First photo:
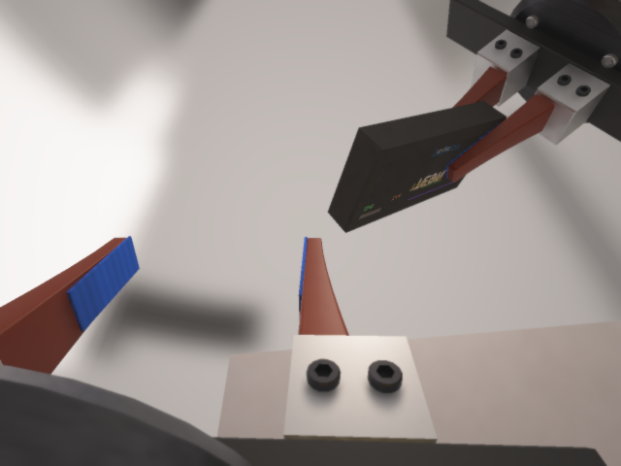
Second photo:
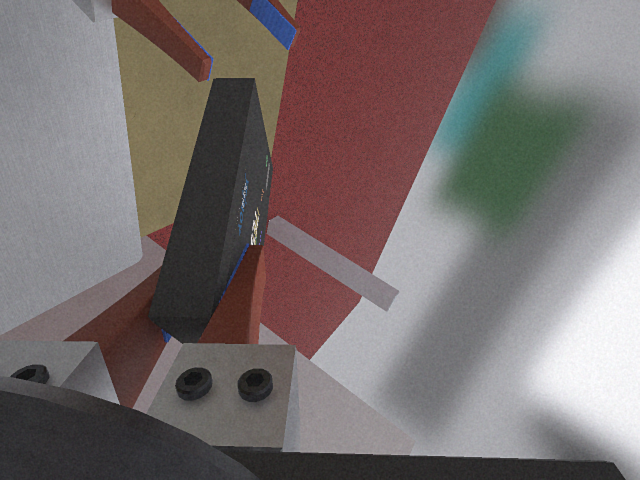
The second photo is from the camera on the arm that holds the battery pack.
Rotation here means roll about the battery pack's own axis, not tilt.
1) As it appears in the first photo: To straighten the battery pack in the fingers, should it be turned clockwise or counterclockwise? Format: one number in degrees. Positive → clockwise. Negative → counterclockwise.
0
